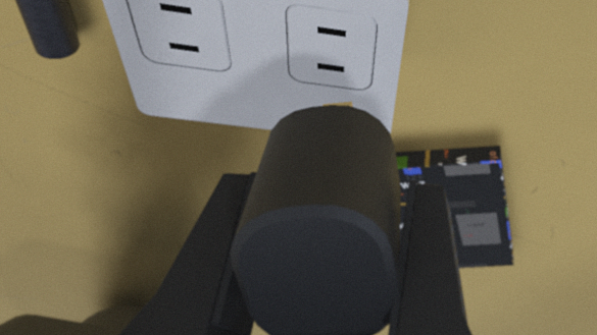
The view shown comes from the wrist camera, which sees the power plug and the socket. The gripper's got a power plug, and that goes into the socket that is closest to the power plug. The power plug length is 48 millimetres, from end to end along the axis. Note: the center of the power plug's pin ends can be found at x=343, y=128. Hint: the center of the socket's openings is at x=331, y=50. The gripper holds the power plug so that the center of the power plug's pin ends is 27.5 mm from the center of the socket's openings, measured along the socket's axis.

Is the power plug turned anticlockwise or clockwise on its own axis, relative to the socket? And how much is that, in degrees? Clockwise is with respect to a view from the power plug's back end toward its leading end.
anticlockwise, 13 degrees

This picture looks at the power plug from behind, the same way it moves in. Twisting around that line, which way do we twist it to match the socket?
Clockwise.

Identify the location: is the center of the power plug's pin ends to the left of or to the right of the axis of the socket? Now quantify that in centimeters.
right, 0.63 cm

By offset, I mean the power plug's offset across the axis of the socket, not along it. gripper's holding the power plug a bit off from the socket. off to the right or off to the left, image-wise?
to the right

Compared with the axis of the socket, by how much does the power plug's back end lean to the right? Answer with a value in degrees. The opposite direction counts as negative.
0

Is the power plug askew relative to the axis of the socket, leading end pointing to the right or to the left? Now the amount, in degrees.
0 degrees

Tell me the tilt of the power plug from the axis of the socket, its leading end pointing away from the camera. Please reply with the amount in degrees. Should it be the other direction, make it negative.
19

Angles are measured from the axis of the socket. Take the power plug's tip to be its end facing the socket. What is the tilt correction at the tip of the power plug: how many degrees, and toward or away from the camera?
19° toward the camera

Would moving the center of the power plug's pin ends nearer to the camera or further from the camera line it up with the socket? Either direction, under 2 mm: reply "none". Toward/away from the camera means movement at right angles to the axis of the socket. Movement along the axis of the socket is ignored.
further

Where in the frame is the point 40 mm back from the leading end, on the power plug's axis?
x=323, y=251

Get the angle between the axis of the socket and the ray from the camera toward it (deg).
45 degrees

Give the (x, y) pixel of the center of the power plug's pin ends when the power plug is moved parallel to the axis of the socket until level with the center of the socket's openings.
x=358, y=46
